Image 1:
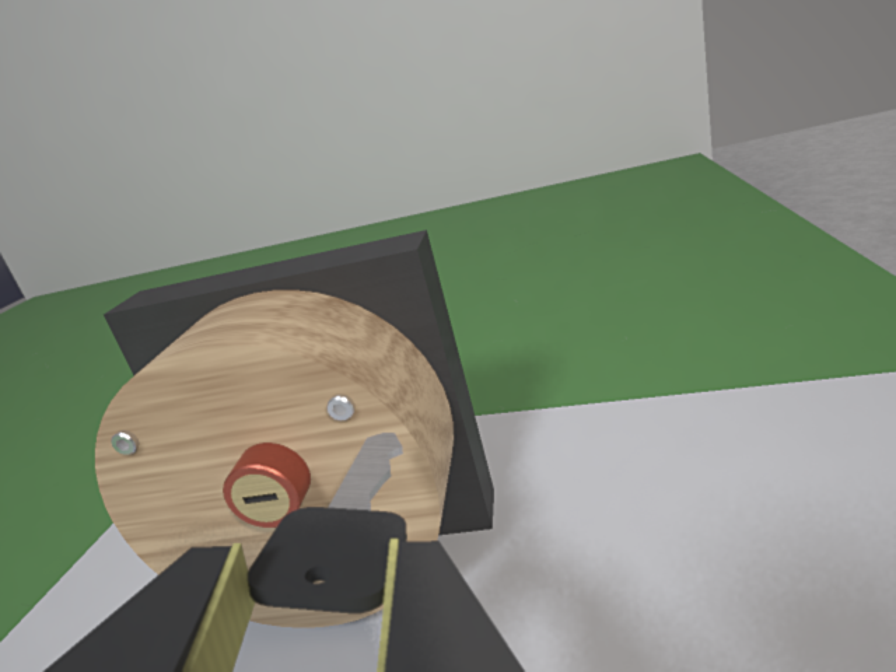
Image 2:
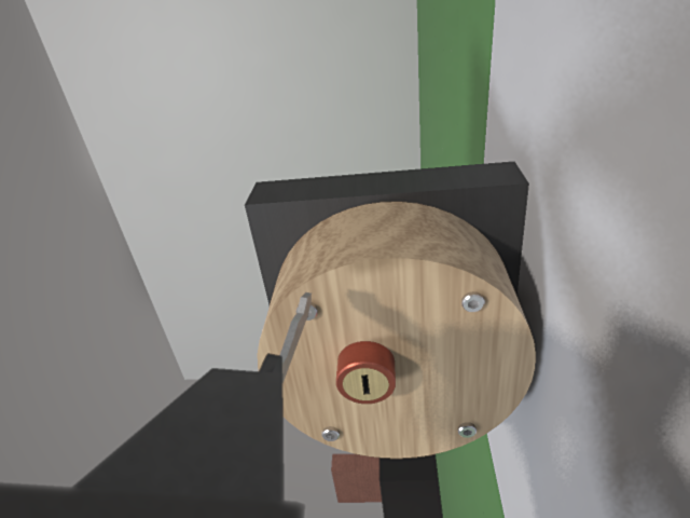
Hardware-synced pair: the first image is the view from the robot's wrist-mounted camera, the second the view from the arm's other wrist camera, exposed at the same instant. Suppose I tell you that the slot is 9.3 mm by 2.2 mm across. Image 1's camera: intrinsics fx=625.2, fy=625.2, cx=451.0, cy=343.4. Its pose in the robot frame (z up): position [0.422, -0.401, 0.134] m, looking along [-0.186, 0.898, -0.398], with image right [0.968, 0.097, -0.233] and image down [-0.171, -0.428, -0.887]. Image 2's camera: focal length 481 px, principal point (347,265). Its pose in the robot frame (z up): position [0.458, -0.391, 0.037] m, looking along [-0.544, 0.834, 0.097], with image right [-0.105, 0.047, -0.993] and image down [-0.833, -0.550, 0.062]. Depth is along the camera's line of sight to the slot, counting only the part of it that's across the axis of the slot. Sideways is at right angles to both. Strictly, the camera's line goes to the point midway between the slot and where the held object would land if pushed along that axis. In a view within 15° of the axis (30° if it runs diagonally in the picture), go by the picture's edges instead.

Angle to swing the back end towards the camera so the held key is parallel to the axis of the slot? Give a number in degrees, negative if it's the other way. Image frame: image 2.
1

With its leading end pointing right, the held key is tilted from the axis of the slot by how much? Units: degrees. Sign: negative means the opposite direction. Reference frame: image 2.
7

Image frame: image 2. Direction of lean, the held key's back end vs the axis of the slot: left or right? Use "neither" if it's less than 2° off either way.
Left

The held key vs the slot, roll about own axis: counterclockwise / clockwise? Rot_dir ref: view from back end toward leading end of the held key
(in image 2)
Clockwise

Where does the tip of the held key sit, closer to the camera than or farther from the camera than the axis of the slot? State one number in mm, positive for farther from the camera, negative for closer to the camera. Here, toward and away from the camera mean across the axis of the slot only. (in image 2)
-34.9

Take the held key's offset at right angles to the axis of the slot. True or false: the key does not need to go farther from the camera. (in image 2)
False

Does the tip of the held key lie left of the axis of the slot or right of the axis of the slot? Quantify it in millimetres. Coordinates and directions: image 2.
Left, 19.7 mm
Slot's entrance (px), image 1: (260,498)
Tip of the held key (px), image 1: (389,436)
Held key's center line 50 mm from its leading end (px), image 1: (317,584)
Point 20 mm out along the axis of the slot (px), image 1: (226,557)
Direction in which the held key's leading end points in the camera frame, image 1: [0.13, -0.32, 0.94]
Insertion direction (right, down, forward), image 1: [0.10, -0.43, 0.90]
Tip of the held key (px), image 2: (308,296)
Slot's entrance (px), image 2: (365,384)
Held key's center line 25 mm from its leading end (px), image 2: (283,359)
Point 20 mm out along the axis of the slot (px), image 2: (364,436)
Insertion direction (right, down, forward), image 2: [0.05, -0.55, 0.83]
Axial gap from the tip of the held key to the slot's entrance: 1.2 mm
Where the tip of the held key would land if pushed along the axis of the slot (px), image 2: (308,293)
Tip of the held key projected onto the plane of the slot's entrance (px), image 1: (390,433)
